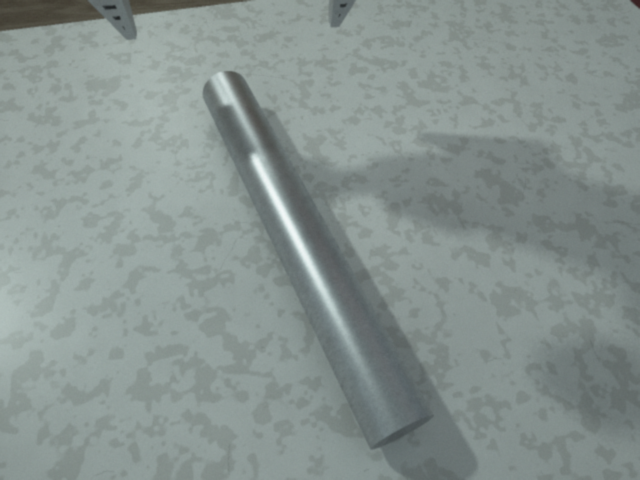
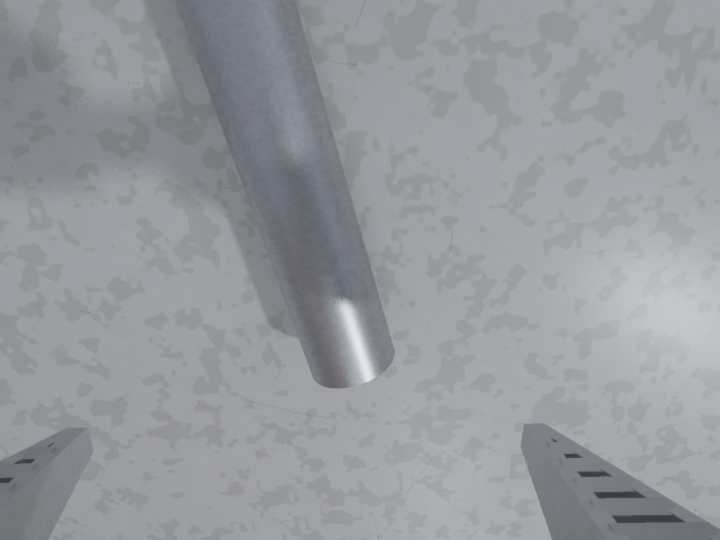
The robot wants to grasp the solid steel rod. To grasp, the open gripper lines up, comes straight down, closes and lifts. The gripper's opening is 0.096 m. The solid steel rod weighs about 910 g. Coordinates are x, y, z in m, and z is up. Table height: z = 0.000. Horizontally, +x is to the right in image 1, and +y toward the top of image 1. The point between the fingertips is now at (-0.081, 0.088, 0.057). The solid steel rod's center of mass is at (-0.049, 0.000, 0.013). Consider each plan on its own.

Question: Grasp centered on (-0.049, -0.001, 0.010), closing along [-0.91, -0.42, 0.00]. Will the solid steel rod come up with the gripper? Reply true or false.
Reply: true

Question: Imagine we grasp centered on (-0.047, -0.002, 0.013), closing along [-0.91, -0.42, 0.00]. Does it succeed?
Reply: Yes

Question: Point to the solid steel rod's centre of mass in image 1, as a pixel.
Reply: (294, 224)

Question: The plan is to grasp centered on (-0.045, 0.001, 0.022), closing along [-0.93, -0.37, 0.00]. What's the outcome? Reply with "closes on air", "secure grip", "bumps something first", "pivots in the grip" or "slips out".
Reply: slips out

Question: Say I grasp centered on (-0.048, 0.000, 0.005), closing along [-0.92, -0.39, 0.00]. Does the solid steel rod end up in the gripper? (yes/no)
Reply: yes

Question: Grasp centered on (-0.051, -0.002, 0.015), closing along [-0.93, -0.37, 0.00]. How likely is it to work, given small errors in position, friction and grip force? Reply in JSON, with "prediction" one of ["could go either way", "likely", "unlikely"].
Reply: {"prediction": "could go either way"}

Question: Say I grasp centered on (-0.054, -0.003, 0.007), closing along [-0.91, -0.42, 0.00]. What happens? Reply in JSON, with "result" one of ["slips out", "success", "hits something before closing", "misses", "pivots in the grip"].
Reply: {"result": "success"}

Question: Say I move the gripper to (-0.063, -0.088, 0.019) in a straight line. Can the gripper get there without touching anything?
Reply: No

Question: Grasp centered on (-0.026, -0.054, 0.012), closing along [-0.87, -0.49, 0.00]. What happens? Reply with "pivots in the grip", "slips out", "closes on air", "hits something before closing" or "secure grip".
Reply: pivots in the grip

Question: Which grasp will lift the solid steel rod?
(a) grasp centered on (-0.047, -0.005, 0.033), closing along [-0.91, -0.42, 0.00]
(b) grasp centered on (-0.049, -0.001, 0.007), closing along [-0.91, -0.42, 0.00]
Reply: (b)
